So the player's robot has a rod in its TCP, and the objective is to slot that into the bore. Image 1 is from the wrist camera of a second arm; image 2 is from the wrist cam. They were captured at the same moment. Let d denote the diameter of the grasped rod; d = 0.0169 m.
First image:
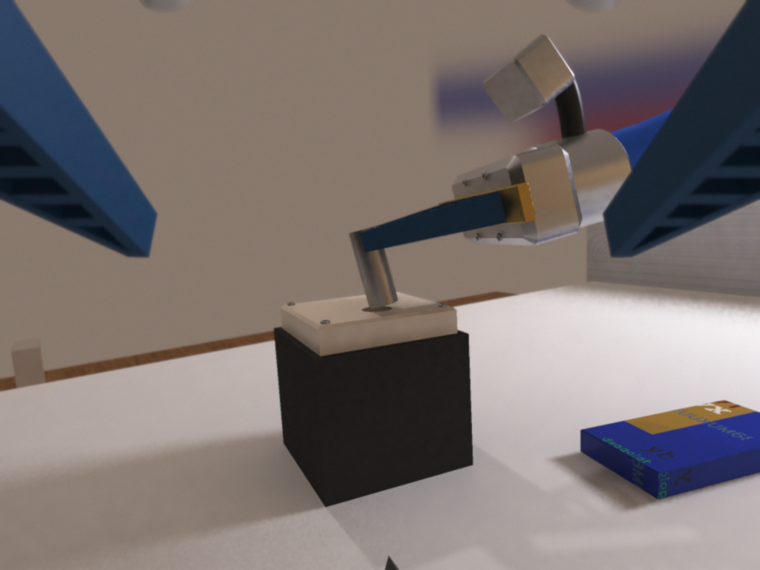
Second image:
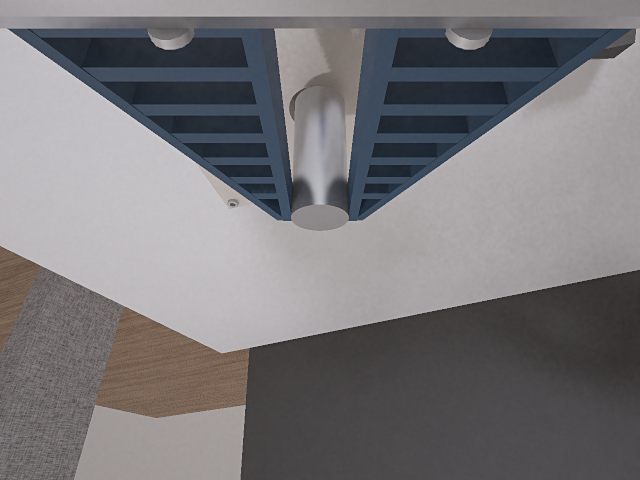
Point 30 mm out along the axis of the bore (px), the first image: (373, 255)
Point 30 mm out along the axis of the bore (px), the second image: (316, 169)
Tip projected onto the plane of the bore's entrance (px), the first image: (384, 309)
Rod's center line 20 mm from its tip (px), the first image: (374, 269)

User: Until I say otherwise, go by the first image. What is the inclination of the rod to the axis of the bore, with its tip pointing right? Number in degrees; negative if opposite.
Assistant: 12
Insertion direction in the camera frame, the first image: [0.06, 0.99, 0.14]
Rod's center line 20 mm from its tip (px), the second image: (320, 153)

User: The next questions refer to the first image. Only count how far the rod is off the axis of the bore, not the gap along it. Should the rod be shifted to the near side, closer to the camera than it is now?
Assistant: No

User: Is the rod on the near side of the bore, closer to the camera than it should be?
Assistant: Yes
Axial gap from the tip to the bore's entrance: 3.1 mm

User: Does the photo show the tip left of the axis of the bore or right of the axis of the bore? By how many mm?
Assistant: 3.9 mm right

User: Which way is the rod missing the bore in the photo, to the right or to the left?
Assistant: It's missing it to the right.
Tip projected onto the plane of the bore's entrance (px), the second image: (319, 99)
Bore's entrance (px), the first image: (377, 309)
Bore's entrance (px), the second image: (313, 109)
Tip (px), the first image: (383, 303)
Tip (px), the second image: (320, 105)
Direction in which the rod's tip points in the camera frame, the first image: [0.26, 0.96, 0.13]

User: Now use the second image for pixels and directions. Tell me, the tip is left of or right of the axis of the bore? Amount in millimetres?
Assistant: 2.2 mm right

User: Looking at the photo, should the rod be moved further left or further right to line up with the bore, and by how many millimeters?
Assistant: Further left, 2.2 mm
